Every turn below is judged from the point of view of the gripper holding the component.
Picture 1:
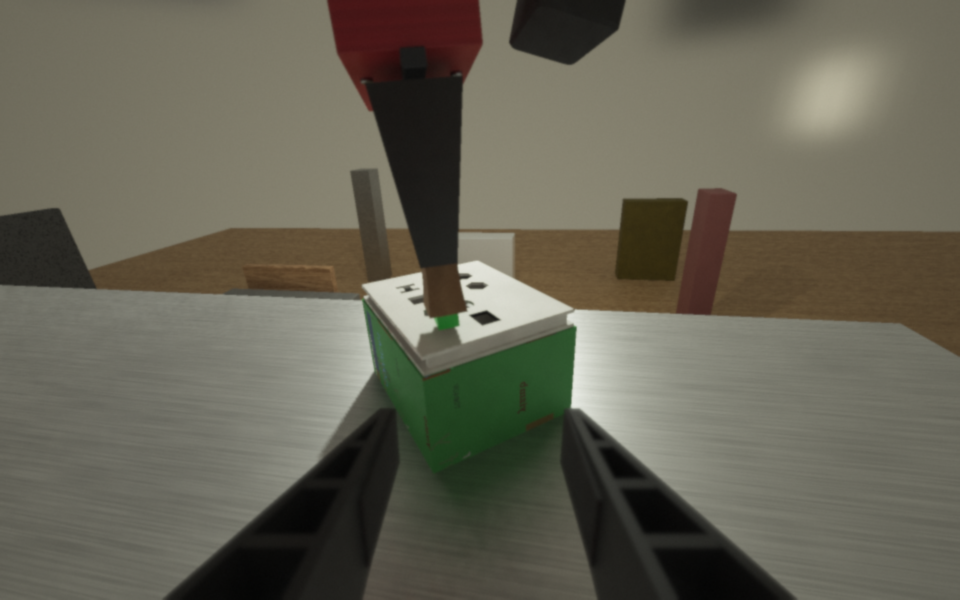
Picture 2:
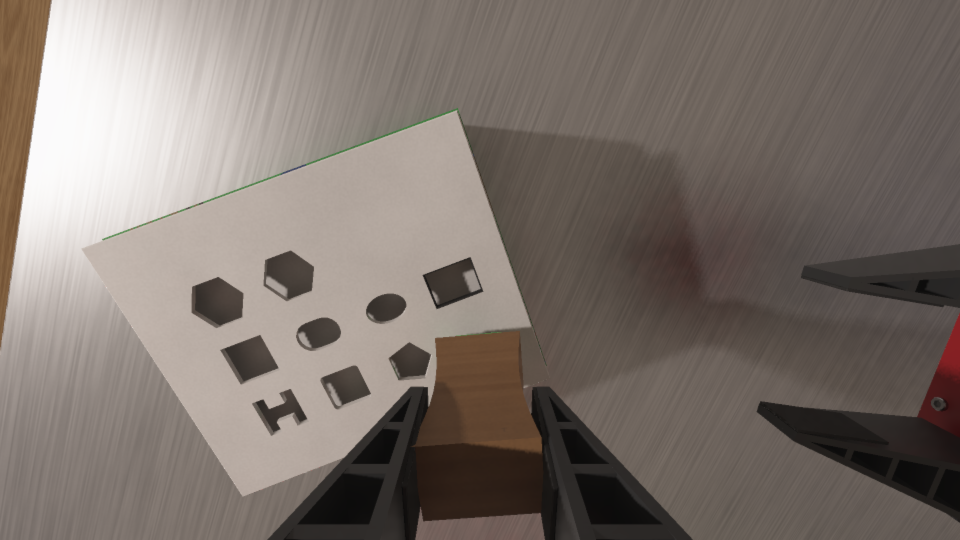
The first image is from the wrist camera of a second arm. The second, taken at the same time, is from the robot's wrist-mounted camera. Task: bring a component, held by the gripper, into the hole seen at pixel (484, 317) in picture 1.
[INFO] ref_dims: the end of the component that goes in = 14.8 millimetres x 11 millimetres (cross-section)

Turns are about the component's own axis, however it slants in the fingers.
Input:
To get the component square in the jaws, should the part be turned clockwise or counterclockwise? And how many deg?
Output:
5° clockwise

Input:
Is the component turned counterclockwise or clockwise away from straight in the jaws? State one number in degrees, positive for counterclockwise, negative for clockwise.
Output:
5
